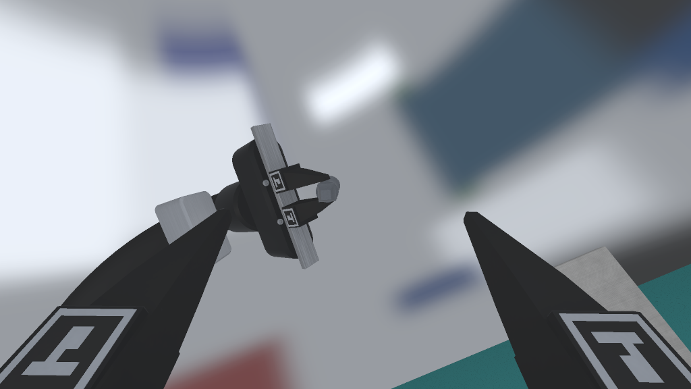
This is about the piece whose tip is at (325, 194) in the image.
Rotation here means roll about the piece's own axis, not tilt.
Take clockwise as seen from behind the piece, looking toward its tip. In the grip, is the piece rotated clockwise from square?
no
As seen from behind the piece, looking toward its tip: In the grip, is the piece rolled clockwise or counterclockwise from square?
counterclockwise
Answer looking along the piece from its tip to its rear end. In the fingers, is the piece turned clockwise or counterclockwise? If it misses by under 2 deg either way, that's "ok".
clockwise
